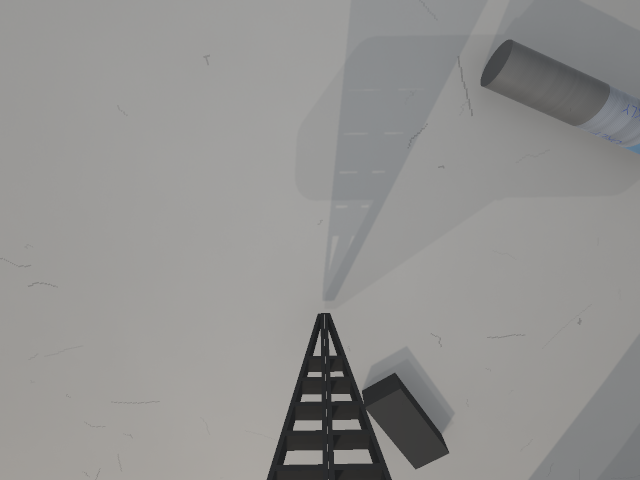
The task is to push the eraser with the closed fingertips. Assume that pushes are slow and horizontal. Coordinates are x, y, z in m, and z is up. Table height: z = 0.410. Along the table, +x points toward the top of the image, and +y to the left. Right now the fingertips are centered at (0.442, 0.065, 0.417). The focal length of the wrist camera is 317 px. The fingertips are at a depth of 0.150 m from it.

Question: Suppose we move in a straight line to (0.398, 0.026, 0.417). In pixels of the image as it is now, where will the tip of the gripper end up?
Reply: (399, 392)

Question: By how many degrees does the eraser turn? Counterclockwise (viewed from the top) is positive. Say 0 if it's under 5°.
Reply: -9
